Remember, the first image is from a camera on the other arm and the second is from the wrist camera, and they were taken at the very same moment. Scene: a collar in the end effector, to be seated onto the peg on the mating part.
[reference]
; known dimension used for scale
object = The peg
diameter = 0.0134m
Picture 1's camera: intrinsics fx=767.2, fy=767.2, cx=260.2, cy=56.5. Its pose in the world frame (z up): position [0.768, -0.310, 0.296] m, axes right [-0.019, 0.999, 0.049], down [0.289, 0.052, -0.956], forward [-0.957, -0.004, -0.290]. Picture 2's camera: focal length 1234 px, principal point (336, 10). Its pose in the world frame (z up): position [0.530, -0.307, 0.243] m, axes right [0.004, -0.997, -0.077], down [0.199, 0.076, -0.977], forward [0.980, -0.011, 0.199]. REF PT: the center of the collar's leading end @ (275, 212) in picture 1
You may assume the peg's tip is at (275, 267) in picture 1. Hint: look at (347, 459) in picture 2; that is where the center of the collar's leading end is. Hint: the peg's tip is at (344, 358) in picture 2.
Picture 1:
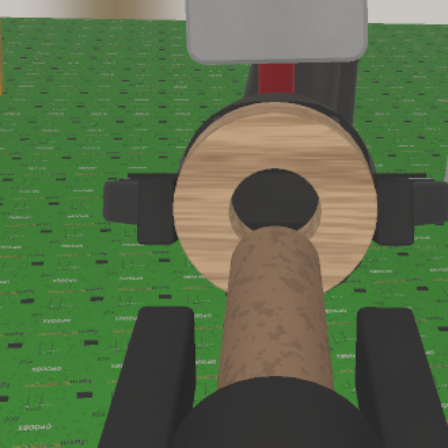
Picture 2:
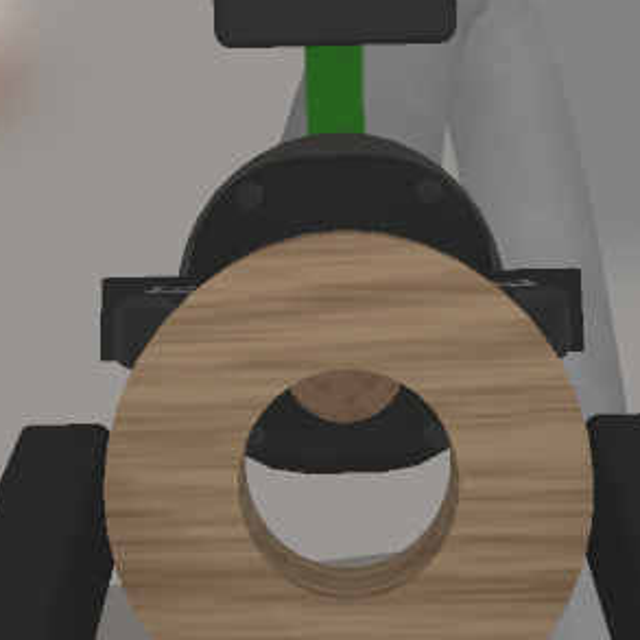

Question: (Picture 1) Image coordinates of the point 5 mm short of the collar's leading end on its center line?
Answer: (275, 201)
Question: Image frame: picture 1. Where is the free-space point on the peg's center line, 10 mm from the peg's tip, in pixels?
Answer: (275, 235)
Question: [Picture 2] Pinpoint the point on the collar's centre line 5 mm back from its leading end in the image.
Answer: (348, 474)
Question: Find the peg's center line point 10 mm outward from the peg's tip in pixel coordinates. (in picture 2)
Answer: (345, 370)
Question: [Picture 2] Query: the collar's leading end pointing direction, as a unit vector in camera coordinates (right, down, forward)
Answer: [0.00, 0.13, 0.99]
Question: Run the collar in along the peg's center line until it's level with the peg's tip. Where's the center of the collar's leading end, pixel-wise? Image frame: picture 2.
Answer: (345, 405)
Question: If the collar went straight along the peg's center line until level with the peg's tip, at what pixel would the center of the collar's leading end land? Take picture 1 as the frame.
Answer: (275, 296)
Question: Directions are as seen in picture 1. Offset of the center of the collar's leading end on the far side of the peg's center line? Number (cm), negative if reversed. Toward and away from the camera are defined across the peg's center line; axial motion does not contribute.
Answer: 0.49
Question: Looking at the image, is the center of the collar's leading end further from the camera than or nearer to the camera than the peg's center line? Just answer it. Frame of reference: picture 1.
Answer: further
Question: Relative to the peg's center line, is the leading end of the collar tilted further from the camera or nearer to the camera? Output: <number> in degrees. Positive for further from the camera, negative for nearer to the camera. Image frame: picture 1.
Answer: -1
